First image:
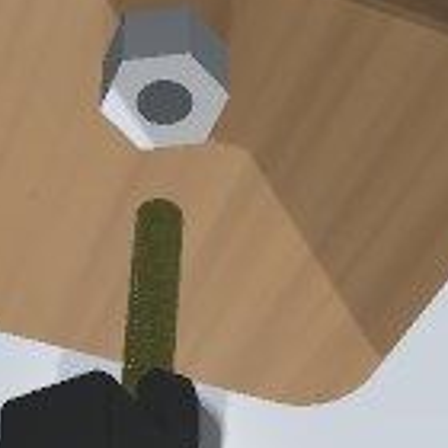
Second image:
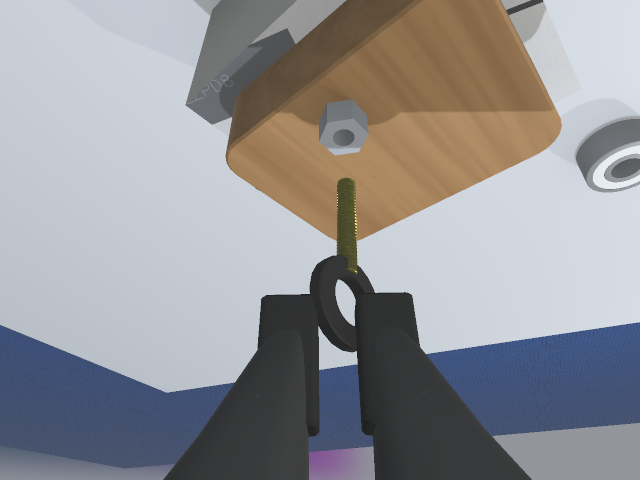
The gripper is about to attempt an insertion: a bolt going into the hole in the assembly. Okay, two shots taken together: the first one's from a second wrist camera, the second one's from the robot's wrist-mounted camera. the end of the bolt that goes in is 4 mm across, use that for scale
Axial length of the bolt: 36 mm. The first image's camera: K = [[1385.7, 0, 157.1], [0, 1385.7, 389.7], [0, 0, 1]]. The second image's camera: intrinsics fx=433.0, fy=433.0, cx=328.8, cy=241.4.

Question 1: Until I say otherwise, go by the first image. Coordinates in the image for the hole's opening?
(164, 102)

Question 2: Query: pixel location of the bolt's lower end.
(159, 215)

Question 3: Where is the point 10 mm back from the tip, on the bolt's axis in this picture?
(153, 304)

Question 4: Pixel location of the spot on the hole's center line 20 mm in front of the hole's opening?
(161, 266)

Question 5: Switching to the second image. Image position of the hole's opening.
(343, 137)

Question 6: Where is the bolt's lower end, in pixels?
(346, 183)

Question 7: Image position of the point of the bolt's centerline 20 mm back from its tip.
(346, 264)

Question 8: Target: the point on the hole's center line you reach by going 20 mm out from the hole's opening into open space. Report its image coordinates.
(346, 204)

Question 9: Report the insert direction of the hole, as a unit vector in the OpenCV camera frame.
[-0.01, -0.82, 0.58]

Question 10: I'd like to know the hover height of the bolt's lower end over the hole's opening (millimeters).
13.9 mm

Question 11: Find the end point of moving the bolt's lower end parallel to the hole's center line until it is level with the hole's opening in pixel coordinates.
(344, 138)

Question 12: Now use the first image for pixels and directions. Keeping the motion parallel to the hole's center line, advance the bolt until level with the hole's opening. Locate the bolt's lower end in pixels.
(161, 105)

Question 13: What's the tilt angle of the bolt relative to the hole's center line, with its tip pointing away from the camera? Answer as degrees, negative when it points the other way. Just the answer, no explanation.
1

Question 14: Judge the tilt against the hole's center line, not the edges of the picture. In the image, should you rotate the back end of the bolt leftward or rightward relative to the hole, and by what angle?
Rightward, 2°

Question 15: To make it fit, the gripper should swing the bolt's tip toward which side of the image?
Left

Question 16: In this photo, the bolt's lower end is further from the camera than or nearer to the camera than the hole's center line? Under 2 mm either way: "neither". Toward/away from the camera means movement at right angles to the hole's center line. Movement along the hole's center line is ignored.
neither

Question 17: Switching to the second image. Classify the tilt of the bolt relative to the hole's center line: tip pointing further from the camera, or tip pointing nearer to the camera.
Nearer

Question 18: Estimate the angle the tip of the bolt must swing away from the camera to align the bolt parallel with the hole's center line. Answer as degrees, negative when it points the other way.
2
